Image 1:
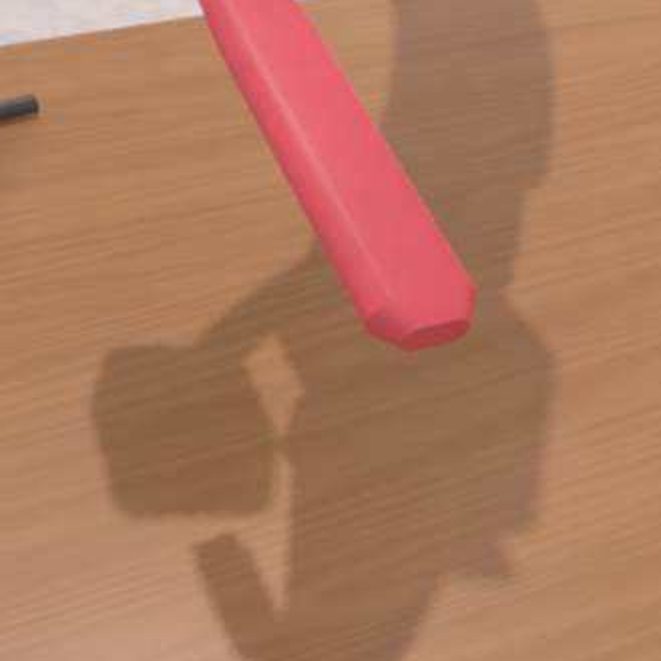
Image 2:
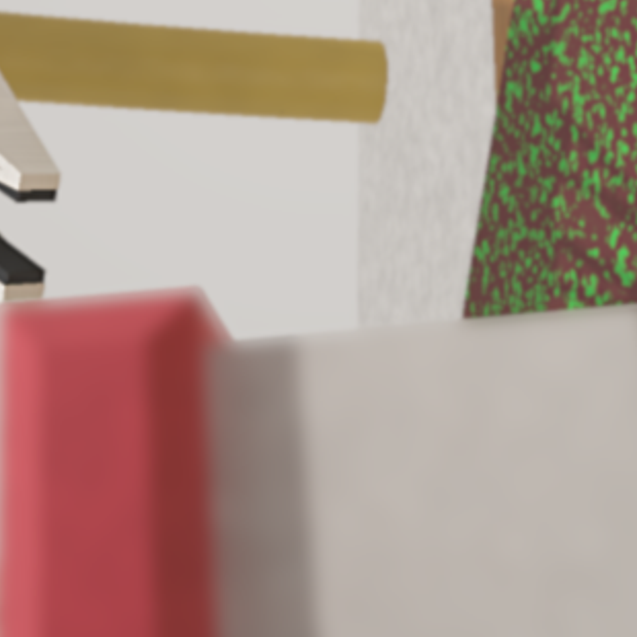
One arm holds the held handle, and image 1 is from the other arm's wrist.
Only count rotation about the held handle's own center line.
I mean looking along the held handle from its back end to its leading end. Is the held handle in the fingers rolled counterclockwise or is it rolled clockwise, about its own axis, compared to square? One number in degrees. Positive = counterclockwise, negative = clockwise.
5
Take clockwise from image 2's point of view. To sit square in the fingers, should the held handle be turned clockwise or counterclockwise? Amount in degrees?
Clockwise, 5°
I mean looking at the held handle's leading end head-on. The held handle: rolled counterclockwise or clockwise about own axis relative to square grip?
Clockwise
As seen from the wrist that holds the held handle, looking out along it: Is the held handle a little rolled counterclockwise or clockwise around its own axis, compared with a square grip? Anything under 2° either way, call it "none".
Counterclockwise
